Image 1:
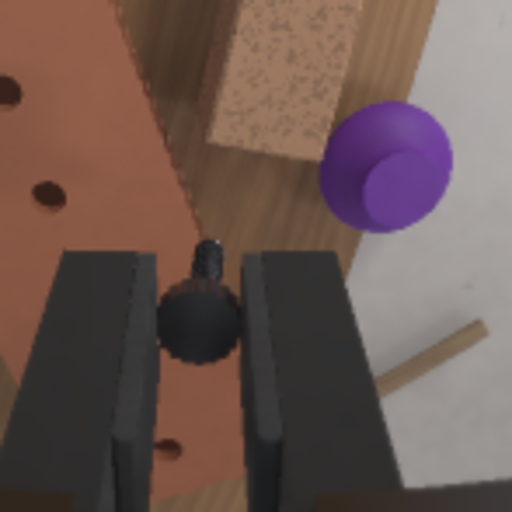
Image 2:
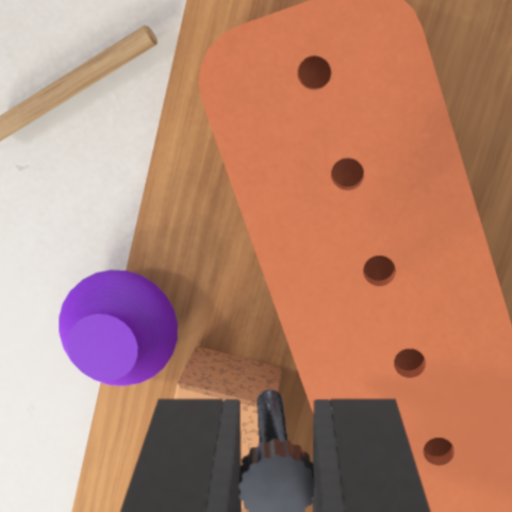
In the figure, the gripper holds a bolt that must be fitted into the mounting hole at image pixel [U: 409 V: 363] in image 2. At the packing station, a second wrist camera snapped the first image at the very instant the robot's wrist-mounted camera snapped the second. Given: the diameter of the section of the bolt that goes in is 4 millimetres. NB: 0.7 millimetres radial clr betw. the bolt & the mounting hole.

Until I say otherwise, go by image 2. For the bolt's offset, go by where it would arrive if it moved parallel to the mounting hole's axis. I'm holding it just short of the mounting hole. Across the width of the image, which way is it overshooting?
To the left.

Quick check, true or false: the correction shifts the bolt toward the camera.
False

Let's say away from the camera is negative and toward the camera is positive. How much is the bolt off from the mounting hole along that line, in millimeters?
+0.7 mm

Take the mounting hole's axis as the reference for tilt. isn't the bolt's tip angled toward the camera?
yes

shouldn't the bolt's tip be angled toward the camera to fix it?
no

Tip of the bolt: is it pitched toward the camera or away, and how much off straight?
Toward, 3°

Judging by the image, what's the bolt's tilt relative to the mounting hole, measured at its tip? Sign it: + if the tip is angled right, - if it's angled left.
-9°

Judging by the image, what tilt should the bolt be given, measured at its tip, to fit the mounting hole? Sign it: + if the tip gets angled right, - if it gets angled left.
9°
